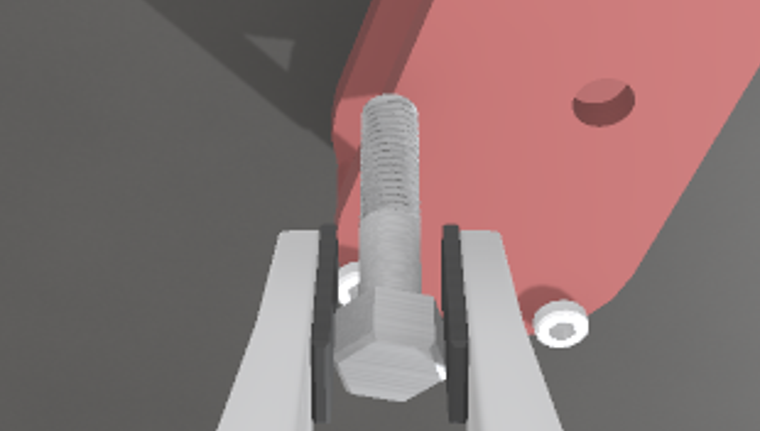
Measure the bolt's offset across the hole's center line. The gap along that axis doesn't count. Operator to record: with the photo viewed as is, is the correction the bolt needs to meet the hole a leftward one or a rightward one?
Rightward
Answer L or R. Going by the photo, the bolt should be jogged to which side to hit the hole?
R
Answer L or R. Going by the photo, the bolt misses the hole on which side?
L
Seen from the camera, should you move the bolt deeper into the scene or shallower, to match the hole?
Deeper
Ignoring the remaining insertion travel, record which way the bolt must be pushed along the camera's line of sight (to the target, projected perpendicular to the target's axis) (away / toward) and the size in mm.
Away, 5.6 mm
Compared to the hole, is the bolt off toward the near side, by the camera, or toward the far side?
Toward the near side, 5.6 mm.
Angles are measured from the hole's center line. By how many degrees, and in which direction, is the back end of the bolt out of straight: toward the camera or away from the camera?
4.4°, away from the camera
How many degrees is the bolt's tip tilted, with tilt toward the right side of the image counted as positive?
3.9°
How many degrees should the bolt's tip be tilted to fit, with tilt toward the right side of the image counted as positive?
-3.9°
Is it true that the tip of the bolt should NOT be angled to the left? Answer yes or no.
no
